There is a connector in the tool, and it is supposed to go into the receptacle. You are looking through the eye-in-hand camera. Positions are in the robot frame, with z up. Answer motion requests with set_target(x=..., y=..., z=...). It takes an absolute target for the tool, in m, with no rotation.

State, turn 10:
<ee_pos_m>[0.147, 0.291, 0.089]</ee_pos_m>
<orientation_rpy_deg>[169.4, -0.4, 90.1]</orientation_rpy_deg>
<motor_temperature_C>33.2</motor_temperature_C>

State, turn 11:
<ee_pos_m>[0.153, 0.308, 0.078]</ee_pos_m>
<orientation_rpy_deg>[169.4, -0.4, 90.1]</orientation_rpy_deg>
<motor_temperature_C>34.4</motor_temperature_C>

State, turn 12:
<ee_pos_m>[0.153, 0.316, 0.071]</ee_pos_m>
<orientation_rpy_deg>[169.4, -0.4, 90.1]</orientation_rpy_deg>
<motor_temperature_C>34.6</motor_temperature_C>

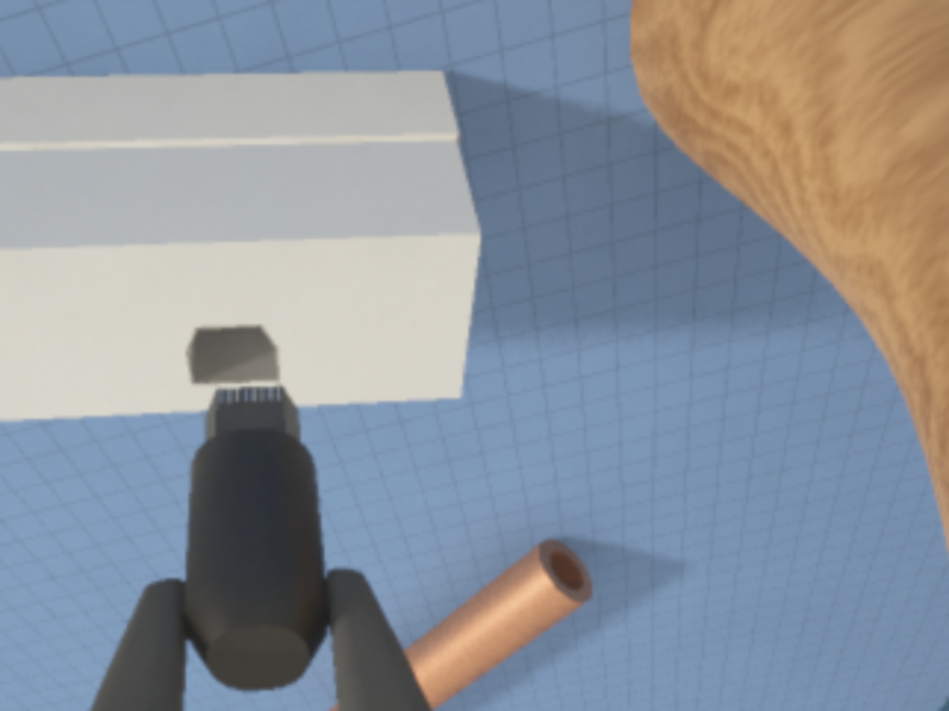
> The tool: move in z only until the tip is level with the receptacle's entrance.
set_target(x=0.153, y=0.316, z=0.049)
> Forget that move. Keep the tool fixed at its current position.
set_target(x=0.153, y=0.316, z=0.071)
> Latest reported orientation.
[169.4, -0.4, 90.1]
